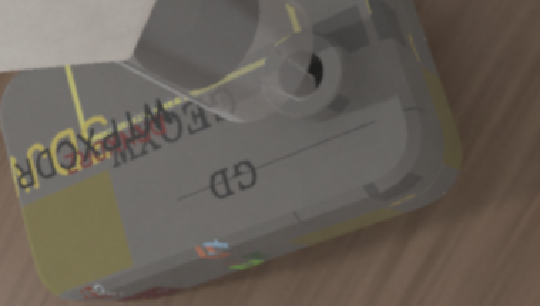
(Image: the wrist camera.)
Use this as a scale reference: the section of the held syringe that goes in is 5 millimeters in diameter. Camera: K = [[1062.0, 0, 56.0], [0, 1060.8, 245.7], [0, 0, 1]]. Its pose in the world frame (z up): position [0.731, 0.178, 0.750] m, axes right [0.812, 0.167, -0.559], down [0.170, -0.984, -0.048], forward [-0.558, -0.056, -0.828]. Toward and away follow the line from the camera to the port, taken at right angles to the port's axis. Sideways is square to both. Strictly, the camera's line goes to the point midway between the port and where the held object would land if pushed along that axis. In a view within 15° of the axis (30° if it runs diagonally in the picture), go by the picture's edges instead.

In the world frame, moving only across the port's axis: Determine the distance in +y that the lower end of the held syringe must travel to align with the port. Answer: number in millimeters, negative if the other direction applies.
2.8

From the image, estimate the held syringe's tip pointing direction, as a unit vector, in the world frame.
[0.25, -0.15, -0.96]

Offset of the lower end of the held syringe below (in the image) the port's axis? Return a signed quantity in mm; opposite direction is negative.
1.6

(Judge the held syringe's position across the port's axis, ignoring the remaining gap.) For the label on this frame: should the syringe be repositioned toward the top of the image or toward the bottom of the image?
Top

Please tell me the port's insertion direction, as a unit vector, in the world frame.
[0.00, 0.00, -1.00]

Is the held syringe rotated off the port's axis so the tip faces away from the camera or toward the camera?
toward

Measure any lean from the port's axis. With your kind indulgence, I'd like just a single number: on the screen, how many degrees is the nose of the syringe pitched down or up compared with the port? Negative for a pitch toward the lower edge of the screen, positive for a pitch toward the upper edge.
-3.4°

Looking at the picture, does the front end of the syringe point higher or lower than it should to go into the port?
lower

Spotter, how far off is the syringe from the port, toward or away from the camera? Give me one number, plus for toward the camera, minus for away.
+3.9 mm

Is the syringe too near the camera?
Yes
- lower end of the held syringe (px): x=303, y=87
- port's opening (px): x=300, y=73
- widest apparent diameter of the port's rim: 49 px
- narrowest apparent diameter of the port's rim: 43 px
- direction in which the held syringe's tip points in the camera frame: [0.71, 0.23, 0.66]
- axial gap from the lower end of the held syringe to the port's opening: 5.5 mm
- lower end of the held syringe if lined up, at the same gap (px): x=286, y=66
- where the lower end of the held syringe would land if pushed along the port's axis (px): x=317, y=94
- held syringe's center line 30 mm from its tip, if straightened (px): x=214, y=45
